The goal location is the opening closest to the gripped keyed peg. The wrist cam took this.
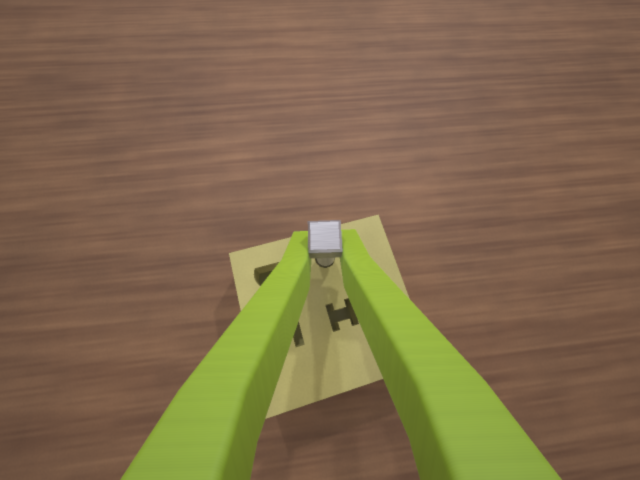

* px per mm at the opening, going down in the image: 1.8
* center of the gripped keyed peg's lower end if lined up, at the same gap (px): [325, 255]
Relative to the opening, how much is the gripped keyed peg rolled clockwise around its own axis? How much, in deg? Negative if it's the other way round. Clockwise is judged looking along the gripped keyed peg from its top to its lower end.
14
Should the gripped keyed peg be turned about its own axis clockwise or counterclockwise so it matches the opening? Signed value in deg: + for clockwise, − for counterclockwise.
-14
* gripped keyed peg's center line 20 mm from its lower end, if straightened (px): [328, 246]
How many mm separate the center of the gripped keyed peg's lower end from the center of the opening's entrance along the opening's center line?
Unclear when looking along the axis: about 0 to 10 mm. A side view would settle it.
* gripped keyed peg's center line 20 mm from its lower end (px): [325, 246]
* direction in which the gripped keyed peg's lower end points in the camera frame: [0.03, 0.29, 0.96]
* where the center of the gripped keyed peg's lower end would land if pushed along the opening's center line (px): [324, 259]
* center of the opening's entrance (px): [325, 257]
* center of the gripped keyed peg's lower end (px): [325, 256]
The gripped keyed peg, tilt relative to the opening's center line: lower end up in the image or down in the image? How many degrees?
0°
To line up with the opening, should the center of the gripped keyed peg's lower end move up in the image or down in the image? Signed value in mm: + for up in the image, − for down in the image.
0.8
